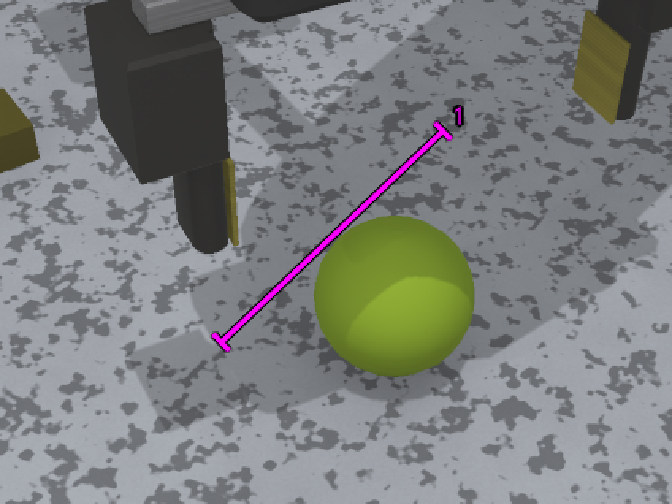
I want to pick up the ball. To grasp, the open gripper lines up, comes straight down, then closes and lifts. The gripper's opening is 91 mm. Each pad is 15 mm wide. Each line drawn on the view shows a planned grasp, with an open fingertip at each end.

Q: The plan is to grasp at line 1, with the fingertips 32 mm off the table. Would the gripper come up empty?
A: Yes
